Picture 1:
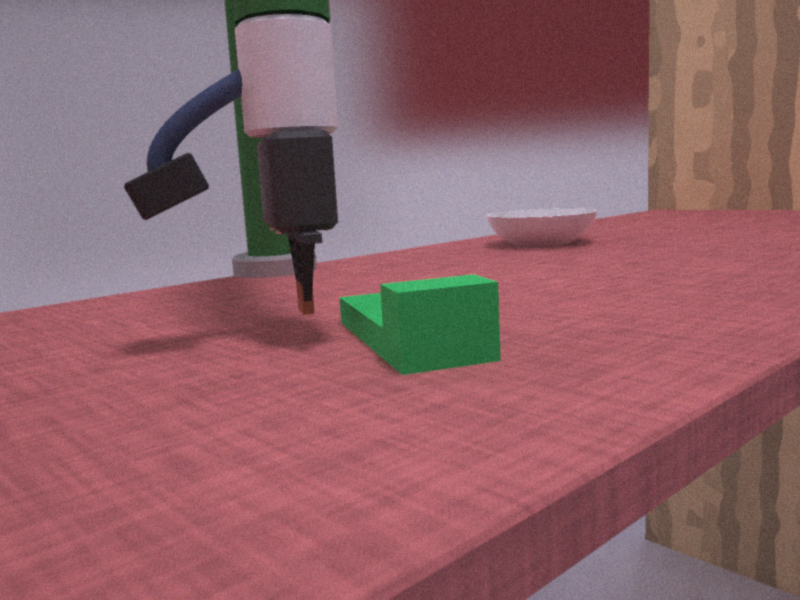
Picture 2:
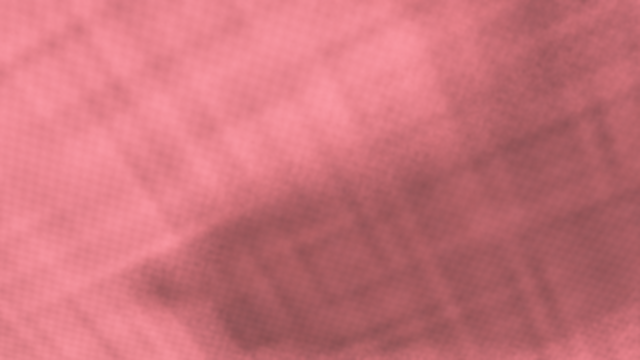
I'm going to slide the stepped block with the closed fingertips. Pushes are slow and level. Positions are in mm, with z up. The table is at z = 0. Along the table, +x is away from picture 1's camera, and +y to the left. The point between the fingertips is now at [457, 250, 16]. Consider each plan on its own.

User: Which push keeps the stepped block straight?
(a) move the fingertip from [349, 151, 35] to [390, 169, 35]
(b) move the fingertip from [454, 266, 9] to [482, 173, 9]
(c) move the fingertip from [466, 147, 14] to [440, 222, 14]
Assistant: (a)

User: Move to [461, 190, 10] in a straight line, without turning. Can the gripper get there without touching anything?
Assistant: No

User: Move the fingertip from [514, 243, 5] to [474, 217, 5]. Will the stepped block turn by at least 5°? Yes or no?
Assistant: No
